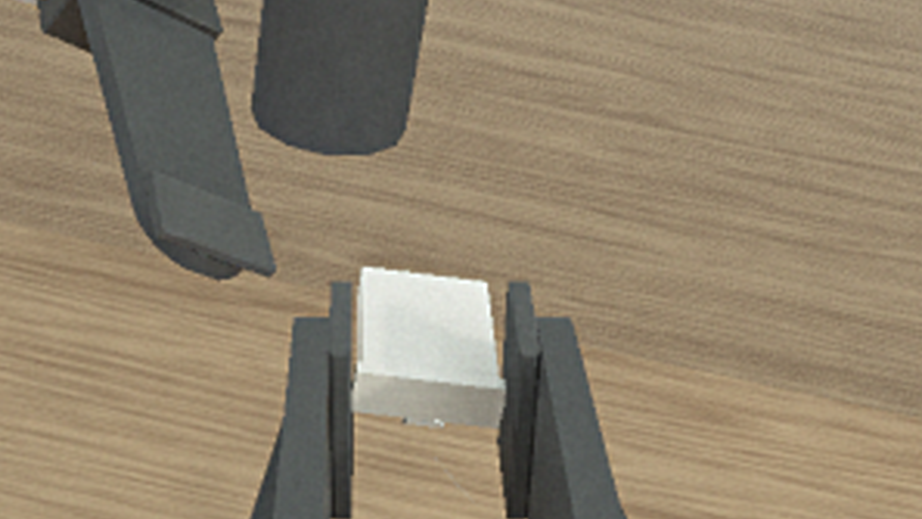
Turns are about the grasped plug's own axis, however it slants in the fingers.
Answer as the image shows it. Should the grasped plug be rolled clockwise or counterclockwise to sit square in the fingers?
Counterclockwise

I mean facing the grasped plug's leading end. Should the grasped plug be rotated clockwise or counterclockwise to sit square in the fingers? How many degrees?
Clockwise, 9 deg

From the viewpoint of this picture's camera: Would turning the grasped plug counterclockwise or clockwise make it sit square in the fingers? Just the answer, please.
Counterclockwise

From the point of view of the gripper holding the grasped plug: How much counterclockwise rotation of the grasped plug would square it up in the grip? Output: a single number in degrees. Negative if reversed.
9
